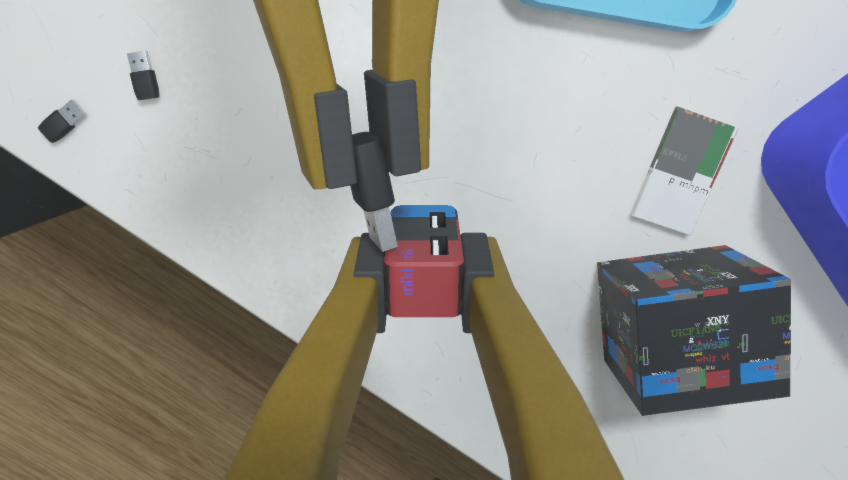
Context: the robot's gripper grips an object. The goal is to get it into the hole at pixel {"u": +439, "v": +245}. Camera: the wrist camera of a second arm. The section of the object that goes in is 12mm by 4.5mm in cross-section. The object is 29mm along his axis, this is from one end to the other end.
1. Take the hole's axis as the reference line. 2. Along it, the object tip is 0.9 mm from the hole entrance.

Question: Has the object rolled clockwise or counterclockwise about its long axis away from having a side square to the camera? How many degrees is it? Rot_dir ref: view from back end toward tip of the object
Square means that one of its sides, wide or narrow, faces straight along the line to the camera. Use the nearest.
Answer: counterclockwise, 13 deg
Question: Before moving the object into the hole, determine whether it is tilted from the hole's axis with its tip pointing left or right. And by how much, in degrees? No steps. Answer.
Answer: right, 11 deg
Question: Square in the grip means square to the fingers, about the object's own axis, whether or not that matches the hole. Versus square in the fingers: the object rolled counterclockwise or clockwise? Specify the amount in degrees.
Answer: clockwise, 1 deg
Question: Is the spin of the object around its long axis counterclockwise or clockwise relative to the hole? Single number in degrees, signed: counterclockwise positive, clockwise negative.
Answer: 21
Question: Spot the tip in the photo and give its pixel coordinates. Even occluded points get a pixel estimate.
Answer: (383, 242)
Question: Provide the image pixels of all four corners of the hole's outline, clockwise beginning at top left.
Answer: (430, 236), (447, 236), (448, 254), (430, 254)
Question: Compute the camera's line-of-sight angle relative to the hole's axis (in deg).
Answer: 66 deg
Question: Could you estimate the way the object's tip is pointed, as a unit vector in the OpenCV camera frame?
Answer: [0.18, 0.90, 0.40]
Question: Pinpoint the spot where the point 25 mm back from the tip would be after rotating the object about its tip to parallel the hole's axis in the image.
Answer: (381, 153)
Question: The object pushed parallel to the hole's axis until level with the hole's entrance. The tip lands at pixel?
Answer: (383, 245)
